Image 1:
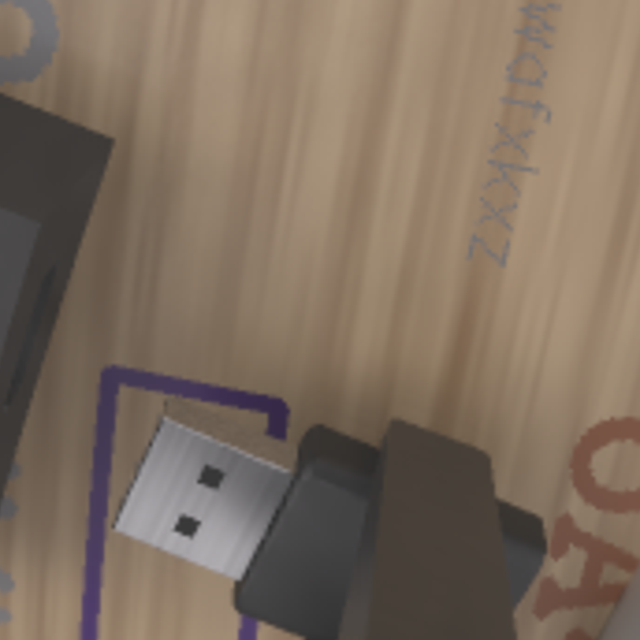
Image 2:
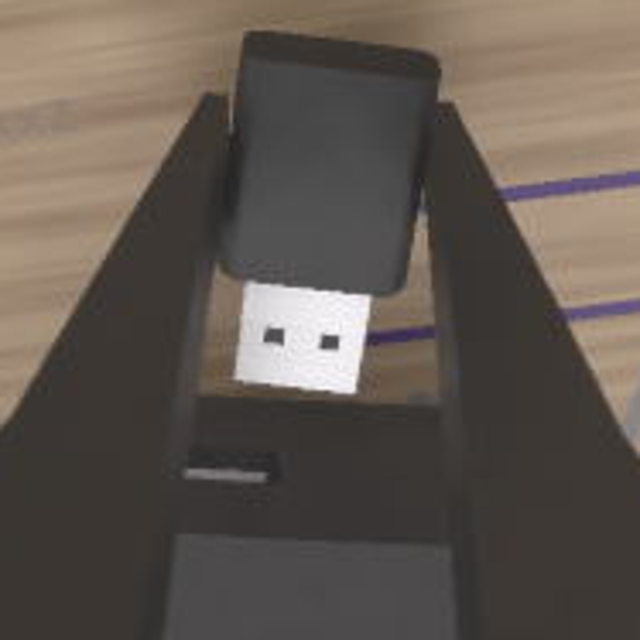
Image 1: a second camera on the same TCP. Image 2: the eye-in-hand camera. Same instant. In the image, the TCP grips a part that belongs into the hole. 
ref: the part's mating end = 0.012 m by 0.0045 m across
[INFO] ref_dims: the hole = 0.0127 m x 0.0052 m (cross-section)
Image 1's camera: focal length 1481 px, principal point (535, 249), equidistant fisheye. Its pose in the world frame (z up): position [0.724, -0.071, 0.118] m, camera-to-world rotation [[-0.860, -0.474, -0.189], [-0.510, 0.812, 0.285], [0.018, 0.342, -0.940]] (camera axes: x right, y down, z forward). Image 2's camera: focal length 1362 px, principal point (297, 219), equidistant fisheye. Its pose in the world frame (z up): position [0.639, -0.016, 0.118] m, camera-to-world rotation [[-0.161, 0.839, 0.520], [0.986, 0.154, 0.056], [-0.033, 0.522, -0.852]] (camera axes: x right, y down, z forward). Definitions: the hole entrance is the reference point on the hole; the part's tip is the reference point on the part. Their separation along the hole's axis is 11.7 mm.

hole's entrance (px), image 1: (30, 335)
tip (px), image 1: (139, 461)
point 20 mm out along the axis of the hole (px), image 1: (259, 426)
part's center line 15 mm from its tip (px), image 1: (303, 529)
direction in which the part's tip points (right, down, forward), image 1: [-0.88, -0.41, -0.25]
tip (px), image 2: (295, 376)
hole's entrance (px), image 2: (219, 463)
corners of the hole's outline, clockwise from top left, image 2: (161, 443), (282, 450), (280, 483), (155, 476)
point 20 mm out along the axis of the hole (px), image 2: (220, 305)
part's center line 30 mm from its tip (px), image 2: (336, 92)
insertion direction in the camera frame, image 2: [-0.04, 0.85, 0.52]
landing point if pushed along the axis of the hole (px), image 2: (291, 465)
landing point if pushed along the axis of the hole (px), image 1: (9, 408)

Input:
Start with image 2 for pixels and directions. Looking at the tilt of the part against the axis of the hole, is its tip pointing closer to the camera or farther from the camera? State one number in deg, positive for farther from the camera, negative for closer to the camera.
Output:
-5

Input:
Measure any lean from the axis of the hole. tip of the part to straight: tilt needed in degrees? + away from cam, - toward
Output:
+5°

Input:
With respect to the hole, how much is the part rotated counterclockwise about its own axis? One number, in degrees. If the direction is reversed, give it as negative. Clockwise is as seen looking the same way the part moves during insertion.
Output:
0

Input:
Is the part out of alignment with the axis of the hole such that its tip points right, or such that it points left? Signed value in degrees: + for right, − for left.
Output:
-5

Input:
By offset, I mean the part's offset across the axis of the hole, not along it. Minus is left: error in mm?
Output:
7 mm

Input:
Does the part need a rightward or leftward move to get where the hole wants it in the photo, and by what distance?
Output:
Leftward, 7 mm

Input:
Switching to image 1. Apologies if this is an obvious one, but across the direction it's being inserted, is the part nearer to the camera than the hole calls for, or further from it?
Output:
further
